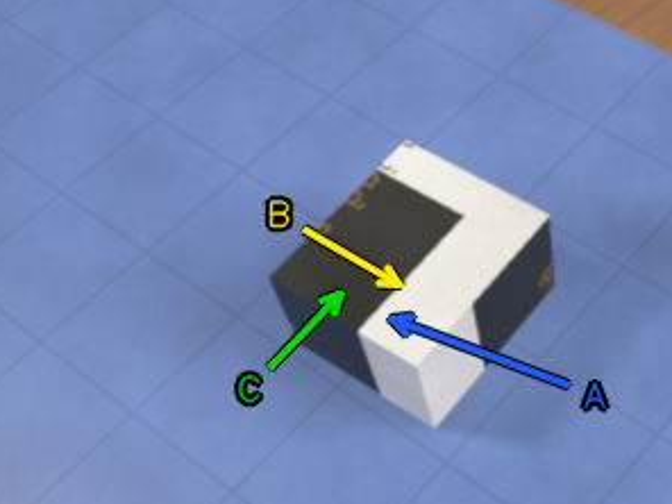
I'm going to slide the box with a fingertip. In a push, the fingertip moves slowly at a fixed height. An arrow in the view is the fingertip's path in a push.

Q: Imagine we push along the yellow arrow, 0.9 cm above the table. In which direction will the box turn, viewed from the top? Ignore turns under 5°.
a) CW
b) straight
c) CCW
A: b
